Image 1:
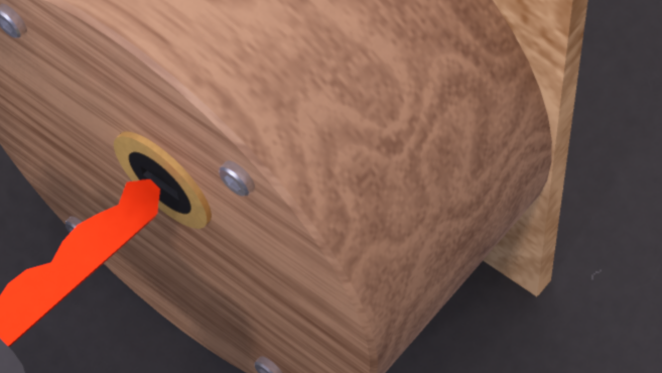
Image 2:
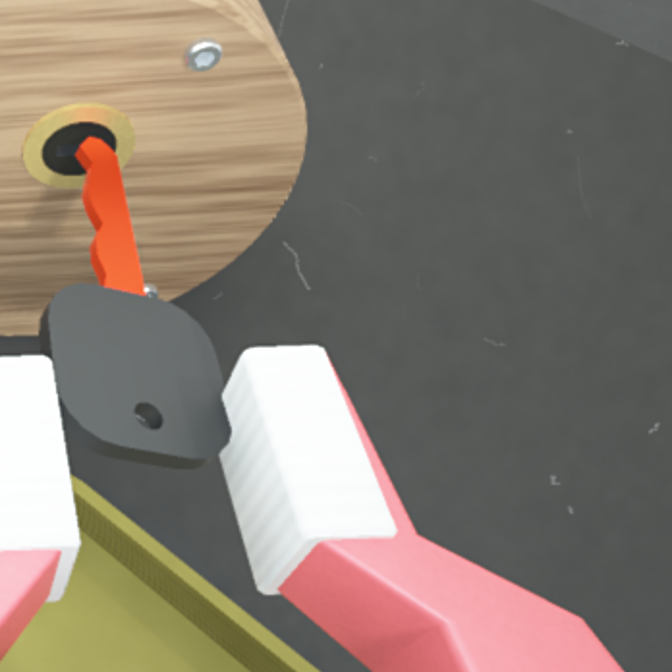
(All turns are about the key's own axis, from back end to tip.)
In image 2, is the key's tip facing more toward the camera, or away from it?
away

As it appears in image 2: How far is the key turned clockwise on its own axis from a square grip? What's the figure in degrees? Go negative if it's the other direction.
19

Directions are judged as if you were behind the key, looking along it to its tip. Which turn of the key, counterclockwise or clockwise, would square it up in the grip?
counterclockwise

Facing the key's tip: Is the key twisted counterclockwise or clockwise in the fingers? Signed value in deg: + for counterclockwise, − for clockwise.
19
